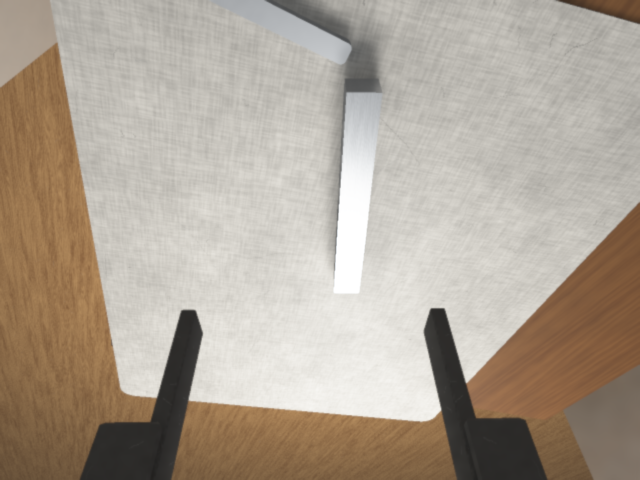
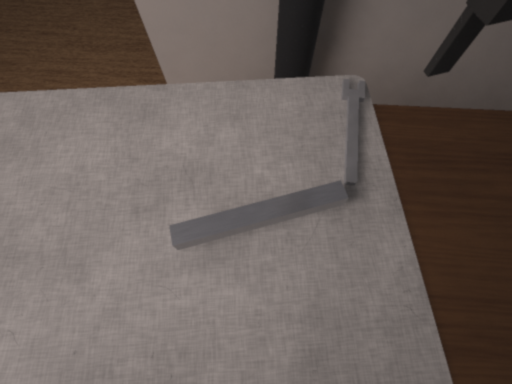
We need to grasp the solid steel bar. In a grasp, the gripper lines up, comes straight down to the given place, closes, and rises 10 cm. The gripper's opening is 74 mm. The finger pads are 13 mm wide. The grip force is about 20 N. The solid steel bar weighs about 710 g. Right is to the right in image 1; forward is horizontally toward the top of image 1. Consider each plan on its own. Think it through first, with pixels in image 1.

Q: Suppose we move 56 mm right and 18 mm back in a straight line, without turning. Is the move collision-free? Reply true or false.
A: Path of the gripper's tip: [313, 320] to [471, 348]
Height above the table: 190 mm to 190 mm
Nothing is in the way.
Answer: true

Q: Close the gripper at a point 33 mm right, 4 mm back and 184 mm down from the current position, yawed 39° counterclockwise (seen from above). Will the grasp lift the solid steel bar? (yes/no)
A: Open fingertips: [318, 121] and [413, 52]
Their height above the table: 5 mm
Way in: clear.
The fingers overlap it by 16 mm from their tips.
They meet a corner or a slope.
That's too steep for friction to hold.
Answer: no

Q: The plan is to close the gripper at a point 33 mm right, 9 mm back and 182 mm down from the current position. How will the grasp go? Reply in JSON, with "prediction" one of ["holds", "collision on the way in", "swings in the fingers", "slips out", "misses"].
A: Open fingertips: [306, 98] and [418, 98]
Their height above the table: 8 mm
Way in: clear.
The fingers overlap it by 13 mm from their tips.
Width at the pads: 21 mm
Once gripped, the pads press on it head-on.
Weight: about 710 g
Center of mass: [352, 204], 86 mm horizontally from the middle of where it's gripped
That's more twist than the pads can resist.
Answer: {"prediction": "swings in the fingers"}

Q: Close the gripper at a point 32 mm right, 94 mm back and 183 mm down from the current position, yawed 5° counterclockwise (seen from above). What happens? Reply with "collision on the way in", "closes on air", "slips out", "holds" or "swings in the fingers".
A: Open fingertips: [308, 204] and [401, 197]
Their height above the table: 7 mm
Way in: clear.
The fingers overlap it by 14 mm from their tips.
Width at the pads: 23 mm
Once gripped, the pads press on it about 5° from head-on.
Weight: about 710 g
Center of mass: [352, 204], 1 mm horizontally from the middle of where it's gripped
The pads can hold that.
Answer: holds

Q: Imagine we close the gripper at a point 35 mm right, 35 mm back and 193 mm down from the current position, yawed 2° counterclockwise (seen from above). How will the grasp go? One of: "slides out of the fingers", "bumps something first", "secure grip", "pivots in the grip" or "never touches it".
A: Open fingertips: [310, 127] and [413, 124]
Their height above the table: -3 mm
Way in: a finger hits the table at [416, 118].
Answer: bumps something first

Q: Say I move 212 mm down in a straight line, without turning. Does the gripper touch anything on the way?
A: Path of the gripper's tip: [313, 320] to [312, 67]
Height above the table: 190 mm to -22 mm
After 170 mm, a finger hits the solid steel bar at [372, 103].
Answer: Yes.
